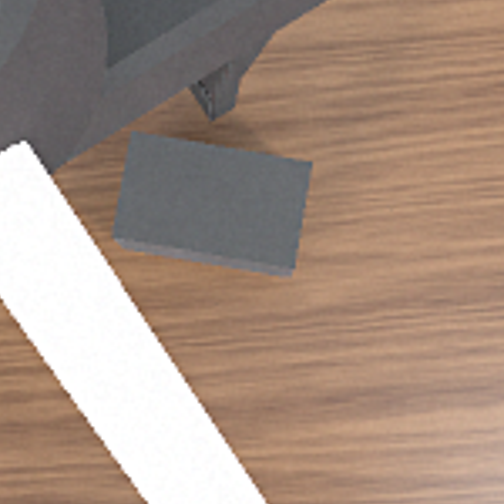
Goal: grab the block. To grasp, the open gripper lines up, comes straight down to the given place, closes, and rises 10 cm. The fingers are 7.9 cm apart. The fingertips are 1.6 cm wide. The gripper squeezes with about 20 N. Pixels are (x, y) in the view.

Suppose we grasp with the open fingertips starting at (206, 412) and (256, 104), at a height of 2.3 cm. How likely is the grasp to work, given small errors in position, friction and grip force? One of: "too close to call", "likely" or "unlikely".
likely
